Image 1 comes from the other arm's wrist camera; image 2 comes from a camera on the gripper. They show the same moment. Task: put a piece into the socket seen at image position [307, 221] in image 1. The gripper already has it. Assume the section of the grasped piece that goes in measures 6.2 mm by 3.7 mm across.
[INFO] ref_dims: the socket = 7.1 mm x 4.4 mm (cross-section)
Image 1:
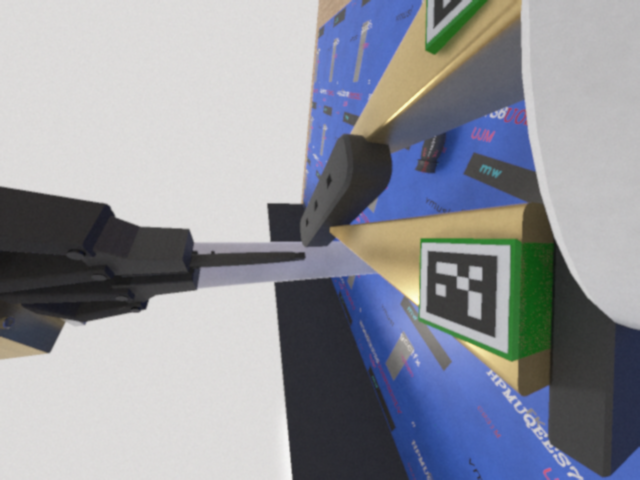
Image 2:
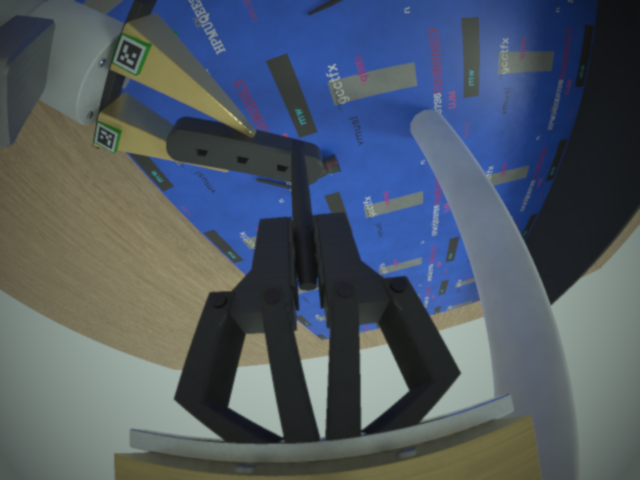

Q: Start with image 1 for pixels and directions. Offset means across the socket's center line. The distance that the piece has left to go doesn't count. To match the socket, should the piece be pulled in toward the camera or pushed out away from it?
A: Pushed out

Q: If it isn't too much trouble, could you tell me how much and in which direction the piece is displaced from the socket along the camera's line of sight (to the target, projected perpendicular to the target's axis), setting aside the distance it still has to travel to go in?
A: 4 mm toward the camera

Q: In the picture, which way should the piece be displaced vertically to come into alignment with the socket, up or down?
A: Up

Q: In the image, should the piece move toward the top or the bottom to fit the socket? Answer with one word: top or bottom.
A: top

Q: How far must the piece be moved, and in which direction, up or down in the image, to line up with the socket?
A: 20 mm up
